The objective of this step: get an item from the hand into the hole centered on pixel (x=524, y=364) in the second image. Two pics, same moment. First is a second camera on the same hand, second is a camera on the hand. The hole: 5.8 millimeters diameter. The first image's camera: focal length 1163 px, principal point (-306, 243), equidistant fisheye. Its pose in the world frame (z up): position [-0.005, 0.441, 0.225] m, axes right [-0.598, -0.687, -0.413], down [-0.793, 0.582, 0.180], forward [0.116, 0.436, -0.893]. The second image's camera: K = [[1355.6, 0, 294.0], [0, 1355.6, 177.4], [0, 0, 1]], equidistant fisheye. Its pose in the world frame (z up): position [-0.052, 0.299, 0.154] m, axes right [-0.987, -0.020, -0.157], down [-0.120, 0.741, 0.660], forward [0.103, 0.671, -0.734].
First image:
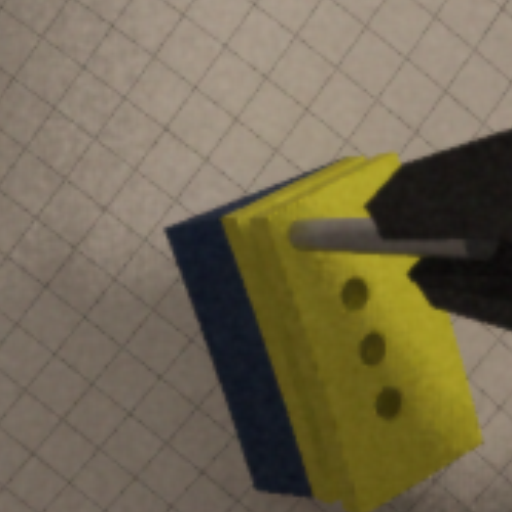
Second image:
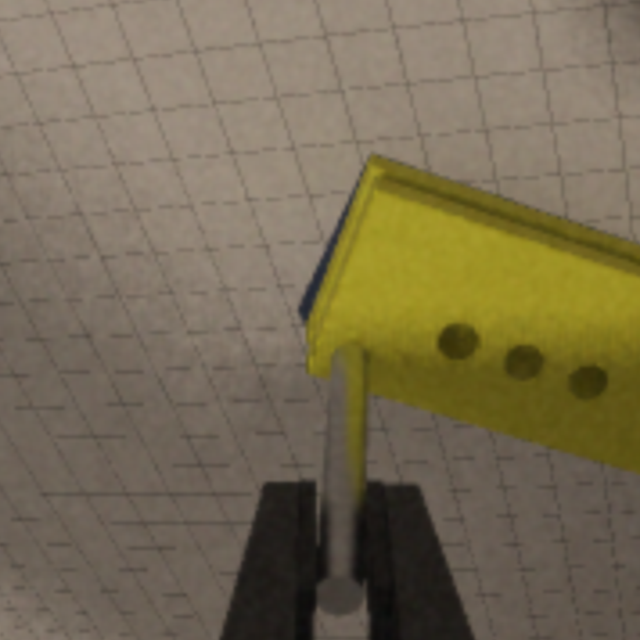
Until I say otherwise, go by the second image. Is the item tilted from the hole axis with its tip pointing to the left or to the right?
right
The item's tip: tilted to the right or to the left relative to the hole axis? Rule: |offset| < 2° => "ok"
right
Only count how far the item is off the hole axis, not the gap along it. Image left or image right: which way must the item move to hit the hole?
Image right
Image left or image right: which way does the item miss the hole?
Image left
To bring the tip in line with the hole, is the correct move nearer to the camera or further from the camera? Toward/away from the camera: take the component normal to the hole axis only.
further
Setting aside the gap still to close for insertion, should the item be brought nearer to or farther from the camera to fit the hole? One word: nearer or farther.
farther
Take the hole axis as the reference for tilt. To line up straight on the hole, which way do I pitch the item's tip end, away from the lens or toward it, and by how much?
Away from the lens, 3°
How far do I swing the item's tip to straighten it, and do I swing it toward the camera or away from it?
3°, away from the camera
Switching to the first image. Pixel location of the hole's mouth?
(373, 349)
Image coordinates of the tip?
(302, 234)
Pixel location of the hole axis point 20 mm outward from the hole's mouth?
(438, 361)
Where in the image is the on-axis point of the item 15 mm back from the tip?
(342, 235)
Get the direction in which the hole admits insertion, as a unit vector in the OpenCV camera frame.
[0.01, -0.01, 1.00]
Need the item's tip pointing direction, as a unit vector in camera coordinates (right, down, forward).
[0.08, -0.02, 1.00]
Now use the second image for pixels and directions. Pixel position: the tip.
(350, 360)
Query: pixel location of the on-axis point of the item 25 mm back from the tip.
(345, 452)
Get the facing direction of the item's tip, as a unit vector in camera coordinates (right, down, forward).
[0.06, -0.35, 0.94]
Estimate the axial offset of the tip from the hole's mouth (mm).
1.4 mm
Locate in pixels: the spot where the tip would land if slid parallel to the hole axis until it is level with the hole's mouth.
(350, 356)
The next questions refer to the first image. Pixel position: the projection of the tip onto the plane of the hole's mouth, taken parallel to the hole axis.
(298, 234)
